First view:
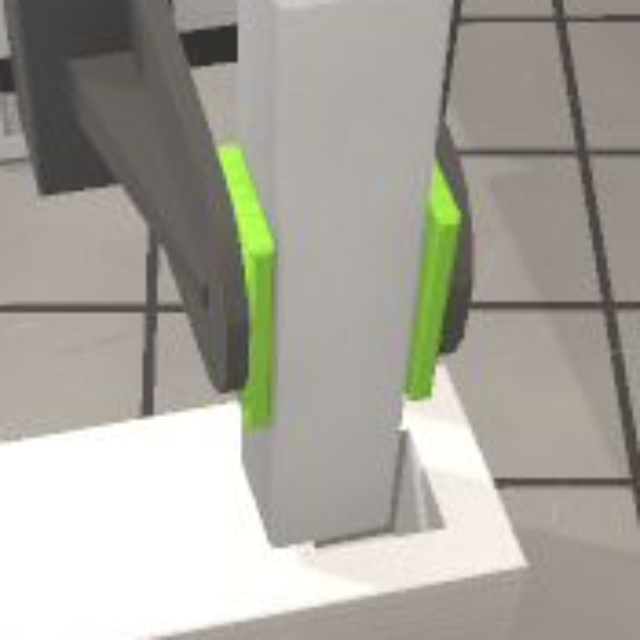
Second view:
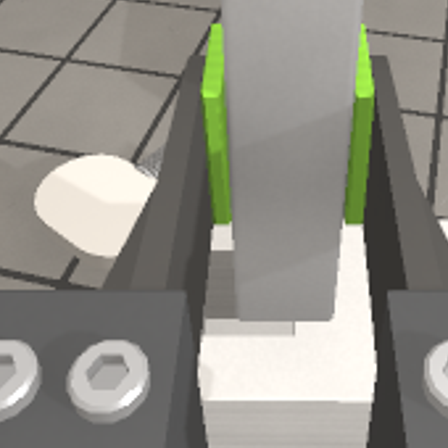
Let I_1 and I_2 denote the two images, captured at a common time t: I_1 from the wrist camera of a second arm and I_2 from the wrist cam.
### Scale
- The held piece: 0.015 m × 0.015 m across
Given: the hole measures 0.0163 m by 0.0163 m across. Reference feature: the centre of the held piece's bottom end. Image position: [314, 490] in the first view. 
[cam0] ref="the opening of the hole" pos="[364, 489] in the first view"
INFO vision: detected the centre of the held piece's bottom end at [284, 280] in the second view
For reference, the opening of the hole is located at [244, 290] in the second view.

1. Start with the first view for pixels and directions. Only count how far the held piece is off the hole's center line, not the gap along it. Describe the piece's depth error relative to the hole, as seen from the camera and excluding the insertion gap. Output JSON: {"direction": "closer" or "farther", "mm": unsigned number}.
{"direction": "closer", "mm": 2.7}
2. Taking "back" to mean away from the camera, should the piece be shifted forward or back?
back
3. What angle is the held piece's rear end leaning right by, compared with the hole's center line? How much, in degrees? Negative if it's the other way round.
-1
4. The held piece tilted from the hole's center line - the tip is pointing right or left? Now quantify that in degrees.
Right, 1°
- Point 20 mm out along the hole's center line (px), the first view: [378, 366]
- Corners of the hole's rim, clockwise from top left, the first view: [283, 452], [408, 429], [446, 527], [317, 552]
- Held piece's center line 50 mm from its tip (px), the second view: [290, 18]
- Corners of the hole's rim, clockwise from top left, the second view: [198, 250], [294, 250], [294, 336], [187, 335]
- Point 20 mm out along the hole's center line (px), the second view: [239, 206]
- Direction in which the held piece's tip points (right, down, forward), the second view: [-0.02, 0.79, 0.61]
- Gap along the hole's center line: 2.1 mm
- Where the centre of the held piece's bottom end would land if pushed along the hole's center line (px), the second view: [284, 288]
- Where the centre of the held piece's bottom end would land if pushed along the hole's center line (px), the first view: [313, 502]
